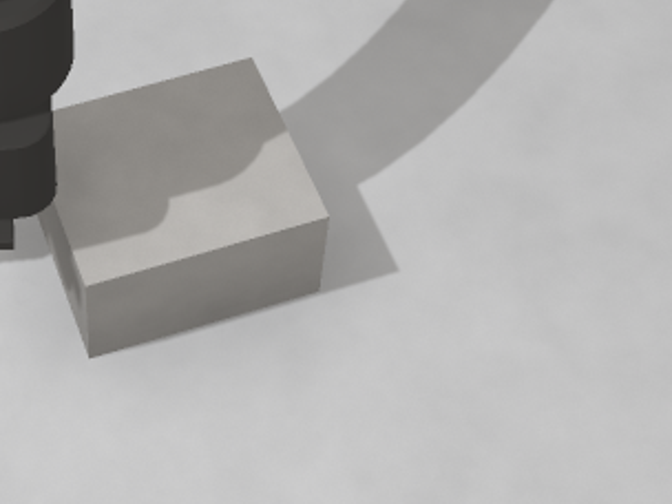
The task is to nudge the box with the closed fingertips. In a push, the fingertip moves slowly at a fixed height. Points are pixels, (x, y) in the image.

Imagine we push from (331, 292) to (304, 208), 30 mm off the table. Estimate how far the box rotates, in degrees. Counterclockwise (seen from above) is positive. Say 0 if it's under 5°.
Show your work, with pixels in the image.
In the image, it goes mostly up.
The center of mass is at (171, 205).
The push's line passes right of the center of mass.
Pushing up, right of the center of mass, turns it counterclockwise.
Answer: 23
